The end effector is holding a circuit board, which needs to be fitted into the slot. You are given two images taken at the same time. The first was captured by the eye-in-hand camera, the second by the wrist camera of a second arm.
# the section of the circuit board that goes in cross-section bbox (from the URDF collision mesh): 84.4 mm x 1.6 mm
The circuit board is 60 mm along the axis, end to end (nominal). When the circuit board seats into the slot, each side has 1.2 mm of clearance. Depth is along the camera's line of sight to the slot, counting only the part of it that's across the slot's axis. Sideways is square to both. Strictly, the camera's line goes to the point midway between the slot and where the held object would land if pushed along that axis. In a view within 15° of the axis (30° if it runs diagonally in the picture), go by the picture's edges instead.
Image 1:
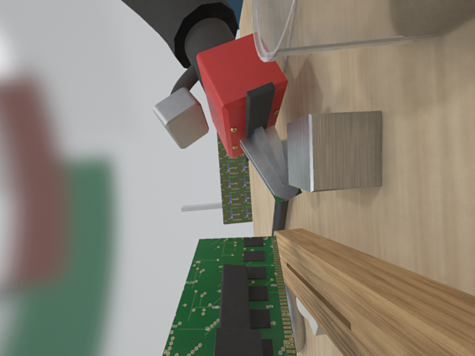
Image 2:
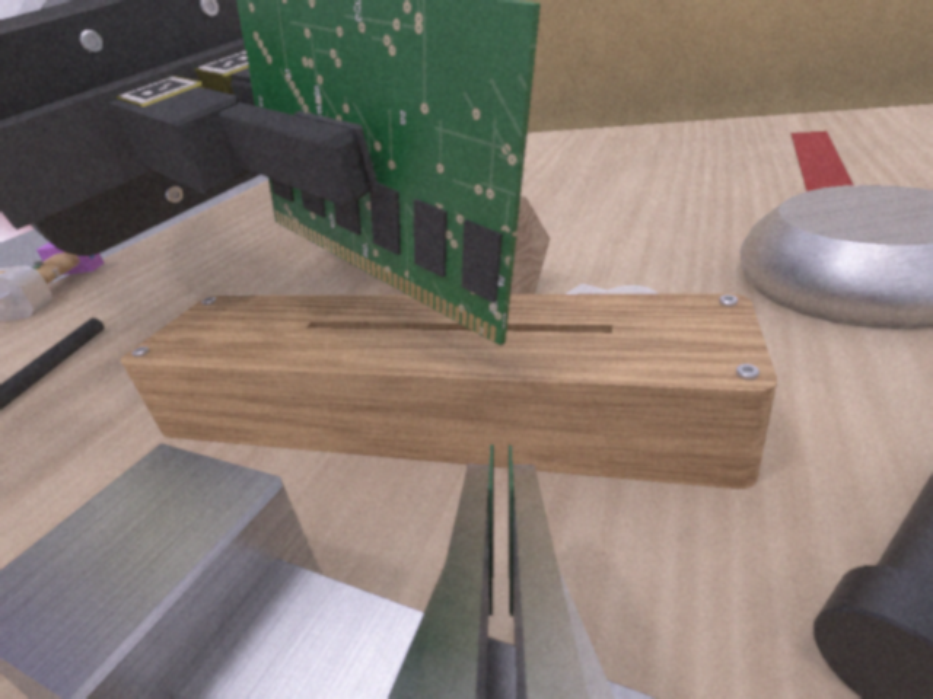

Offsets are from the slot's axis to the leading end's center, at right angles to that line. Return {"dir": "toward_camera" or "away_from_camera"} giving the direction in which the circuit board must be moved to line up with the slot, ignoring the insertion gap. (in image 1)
{"dir": "away_from_camera"}
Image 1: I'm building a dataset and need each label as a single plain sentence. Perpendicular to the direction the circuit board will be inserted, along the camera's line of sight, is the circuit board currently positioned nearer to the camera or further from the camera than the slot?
It is positioned nearer to the camera.
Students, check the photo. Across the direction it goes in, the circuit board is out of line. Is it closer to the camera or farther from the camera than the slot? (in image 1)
Closer
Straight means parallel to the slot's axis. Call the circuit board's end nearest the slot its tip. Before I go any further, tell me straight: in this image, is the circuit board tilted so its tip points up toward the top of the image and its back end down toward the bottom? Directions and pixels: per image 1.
No
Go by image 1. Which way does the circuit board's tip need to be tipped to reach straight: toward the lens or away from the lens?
Away from the lens, by 9°.
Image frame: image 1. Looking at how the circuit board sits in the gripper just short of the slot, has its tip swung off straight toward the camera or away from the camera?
Its tip has swung 9° toward the camera.
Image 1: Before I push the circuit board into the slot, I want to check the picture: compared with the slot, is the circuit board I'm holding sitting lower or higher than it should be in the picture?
higher
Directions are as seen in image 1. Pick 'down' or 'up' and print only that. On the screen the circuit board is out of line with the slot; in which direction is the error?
up
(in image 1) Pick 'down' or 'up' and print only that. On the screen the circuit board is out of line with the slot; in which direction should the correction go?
down
